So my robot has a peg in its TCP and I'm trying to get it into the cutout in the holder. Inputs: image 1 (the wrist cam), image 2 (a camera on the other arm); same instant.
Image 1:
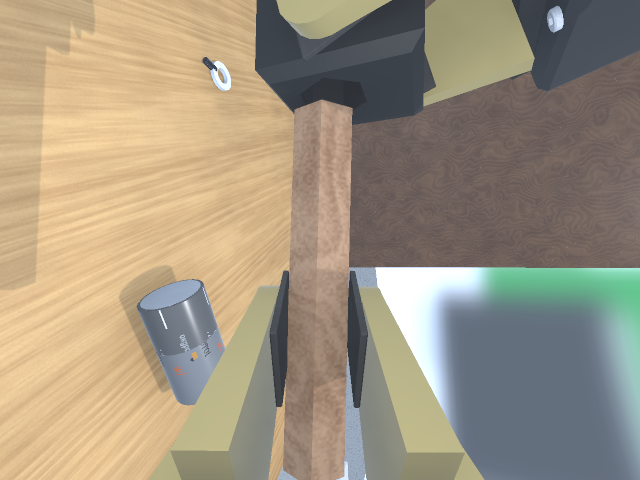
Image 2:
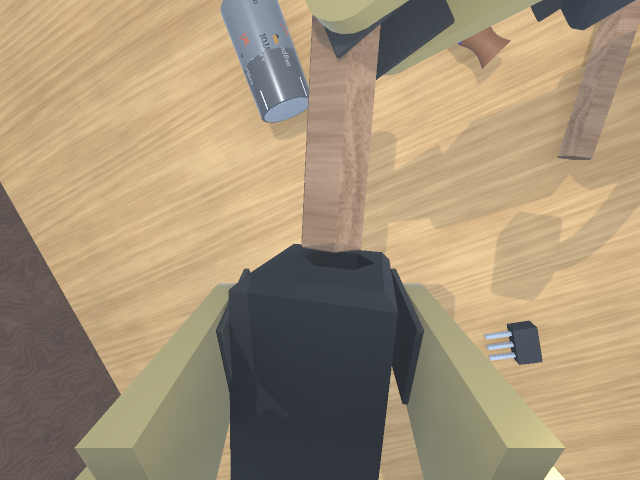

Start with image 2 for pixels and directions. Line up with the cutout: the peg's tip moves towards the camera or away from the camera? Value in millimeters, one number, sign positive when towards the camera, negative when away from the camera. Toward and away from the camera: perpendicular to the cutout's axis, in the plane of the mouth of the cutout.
4.0
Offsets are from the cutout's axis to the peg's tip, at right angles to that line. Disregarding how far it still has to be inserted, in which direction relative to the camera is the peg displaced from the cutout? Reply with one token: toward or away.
away
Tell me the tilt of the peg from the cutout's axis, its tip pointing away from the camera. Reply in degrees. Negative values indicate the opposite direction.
-1.1
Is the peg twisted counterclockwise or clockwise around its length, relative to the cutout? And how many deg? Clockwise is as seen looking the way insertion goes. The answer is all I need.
clockwise, 14.1°
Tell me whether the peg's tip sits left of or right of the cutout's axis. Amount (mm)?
left, 2.4 mm
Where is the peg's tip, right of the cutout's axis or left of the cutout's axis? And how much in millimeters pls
left, 2.4 mm
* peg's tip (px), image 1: (324, 115)
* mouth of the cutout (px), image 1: (334, 98)
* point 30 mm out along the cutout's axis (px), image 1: (333, 217)
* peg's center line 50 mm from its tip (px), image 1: (319, 306)
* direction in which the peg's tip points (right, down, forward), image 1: [0.03, -1.00, 0.05]
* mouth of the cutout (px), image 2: (338, 259)
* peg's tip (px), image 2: (329, 245)
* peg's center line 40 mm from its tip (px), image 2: (340, 77)
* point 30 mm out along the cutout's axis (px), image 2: (347, 130)
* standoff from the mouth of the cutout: 2.3 mm
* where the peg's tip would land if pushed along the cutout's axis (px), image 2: (329, 254)
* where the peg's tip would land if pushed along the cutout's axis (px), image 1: (324, 107)
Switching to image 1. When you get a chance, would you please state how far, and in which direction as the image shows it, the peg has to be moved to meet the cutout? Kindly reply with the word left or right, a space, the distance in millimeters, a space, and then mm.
right 2.5 mm
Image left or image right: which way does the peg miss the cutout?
Image left
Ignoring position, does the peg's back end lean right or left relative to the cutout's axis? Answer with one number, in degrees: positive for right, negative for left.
-1.1
